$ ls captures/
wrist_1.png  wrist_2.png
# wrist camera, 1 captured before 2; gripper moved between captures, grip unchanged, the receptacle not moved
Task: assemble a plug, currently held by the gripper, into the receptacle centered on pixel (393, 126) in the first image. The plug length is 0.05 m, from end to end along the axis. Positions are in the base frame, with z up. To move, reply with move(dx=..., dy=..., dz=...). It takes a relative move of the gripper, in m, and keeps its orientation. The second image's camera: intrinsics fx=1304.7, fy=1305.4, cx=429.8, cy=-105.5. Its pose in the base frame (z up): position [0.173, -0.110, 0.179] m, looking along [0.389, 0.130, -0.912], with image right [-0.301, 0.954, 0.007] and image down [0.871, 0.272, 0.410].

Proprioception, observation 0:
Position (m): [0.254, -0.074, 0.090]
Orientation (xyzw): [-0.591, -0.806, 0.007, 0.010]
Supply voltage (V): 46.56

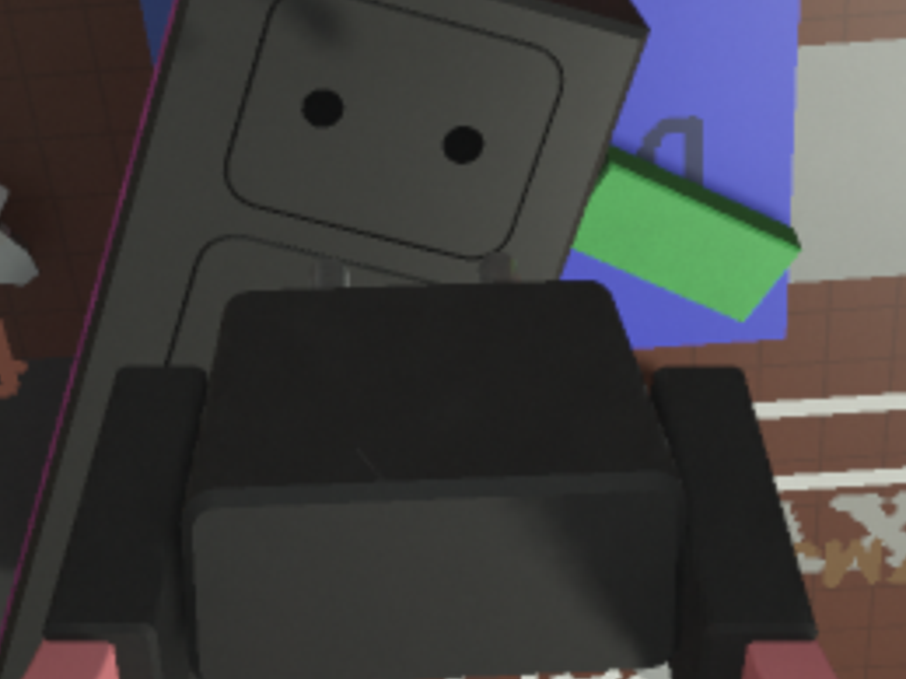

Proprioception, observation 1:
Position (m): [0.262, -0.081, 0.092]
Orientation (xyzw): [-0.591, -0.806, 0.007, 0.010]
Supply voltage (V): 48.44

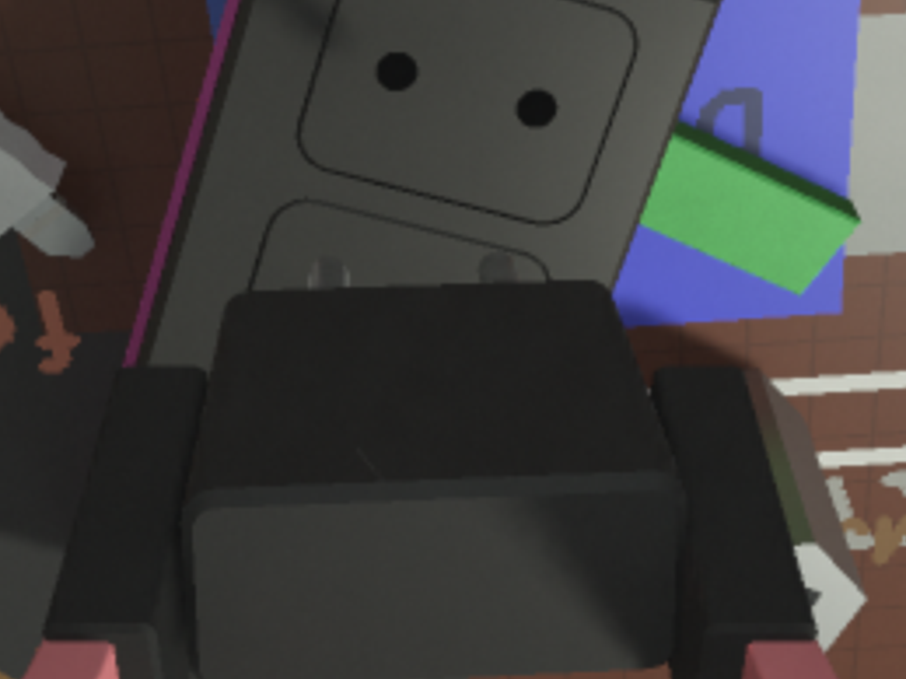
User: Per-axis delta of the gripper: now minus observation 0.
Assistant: [0.008, -0.007, 0.002]
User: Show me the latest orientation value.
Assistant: [-0.591, -0.806, 0.007, 0.010]
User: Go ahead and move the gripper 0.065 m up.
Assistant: move(dx=0.000, dy=0.000, dz=0.065)
